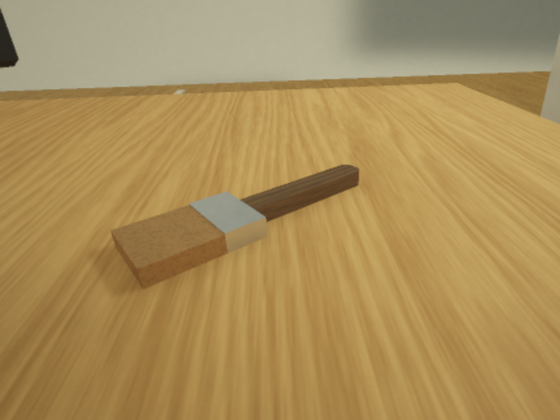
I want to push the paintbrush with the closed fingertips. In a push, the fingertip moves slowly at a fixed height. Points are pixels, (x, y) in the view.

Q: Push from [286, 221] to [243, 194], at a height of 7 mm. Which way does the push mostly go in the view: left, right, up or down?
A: left

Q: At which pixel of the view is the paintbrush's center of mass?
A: [240, 215]

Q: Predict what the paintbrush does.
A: It slides, and turns counterclockwise by about 30° (seen from above).
